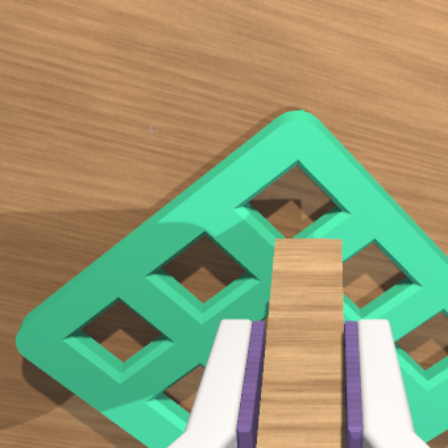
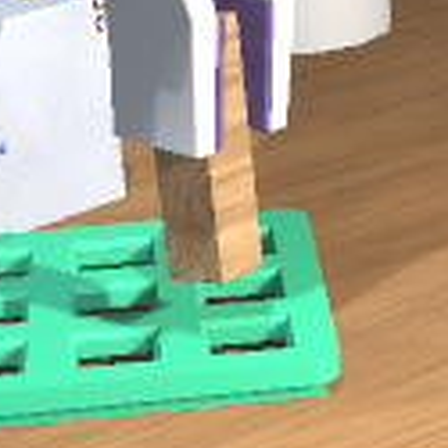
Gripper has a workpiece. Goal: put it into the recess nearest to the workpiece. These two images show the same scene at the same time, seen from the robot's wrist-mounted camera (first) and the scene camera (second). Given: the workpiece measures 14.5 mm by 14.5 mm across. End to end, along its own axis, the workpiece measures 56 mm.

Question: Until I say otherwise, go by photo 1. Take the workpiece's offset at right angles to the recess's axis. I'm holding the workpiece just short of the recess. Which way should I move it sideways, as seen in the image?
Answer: Left.
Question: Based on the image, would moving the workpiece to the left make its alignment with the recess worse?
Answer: No
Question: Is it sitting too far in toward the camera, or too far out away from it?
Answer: Too far out away from it
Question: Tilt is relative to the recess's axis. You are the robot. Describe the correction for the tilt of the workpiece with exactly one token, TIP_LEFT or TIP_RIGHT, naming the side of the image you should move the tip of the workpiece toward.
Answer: TIP_LEFT
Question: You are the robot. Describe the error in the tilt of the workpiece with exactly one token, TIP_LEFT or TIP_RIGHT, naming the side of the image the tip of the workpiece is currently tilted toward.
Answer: TIP_RIGHT
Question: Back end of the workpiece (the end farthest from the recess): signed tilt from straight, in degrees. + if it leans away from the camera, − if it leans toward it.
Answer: 4°
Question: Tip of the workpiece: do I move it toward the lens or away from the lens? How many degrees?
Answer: Away from the lens, 4°
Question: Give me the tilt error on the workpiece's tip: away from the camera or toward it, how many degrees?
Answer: Toward the camera, 4°
